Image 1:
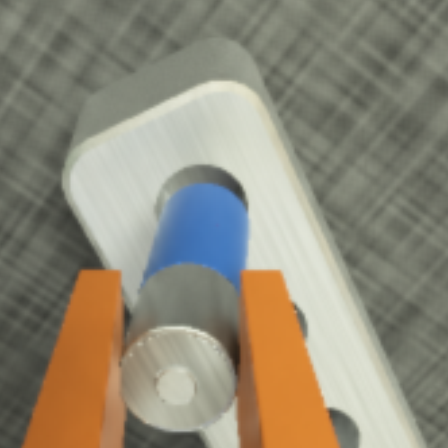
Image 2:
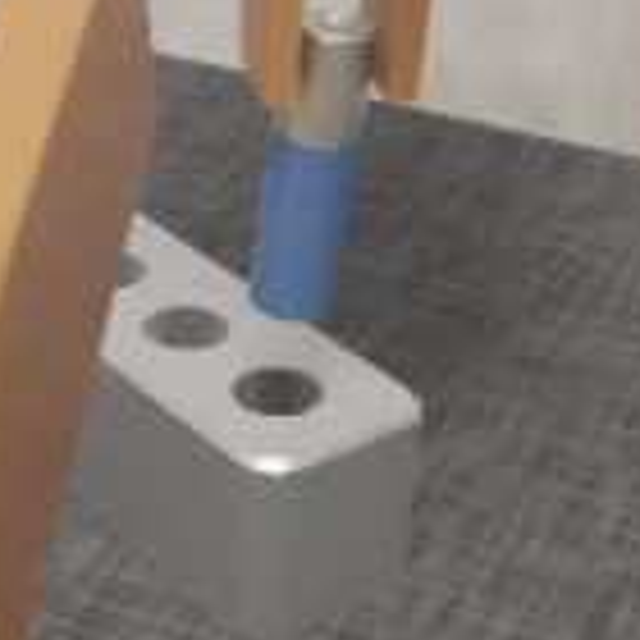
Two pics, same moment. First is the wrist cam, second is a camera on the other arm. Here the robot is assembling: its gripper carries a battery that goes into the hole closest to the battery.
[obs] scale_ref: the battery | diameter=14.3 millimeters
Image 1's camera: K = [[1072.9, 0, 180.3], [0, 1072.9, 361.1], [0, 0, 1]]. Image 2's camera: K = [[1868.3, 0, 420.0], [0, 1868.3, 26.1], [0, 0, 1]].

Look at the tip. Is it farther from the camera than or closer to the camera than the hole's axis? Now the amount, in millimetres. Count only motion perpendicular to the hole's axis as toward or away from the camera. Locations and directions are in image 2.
4.6 mm closer
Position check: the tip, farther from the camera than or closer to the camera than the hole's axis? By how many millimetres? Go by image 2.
4.6 mm closer
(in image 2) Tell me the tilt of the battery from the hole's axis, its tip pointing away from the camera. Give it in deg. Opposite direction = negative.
-0.9
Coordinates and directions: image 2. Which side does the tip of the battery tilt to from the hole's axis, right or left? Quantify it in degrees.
4.7 degrees left
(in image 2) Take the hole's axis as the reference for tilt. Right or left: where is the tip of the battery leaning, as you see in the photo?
left
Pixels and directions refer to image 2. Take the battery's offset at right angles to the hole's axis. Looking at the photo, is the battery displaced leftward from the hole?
No
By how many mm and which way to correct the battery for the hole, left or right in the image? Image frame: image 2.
1.1 mm left
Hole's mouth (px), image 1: [201, 209]
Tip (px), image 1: [204, 225]
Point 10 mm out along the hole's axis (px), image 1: [202, 230]
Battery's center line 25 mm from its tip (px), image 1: [192, 292]
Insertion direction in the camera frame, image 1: [0.00, -0.48, 0.88]
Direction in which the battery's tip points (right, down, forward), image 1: [0.08, -0.48, 0.87]
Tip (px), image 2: [289, 303]
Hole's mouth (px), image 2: [277, 391]
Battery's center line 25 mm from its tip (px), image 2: [311, 166]
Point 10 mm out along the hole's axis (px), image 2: [280, 340]
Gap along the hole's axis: 19.6 mm
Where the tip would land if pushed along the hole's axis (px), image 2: [282, 406]
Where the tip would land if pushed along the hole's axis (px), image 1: [202, 183]
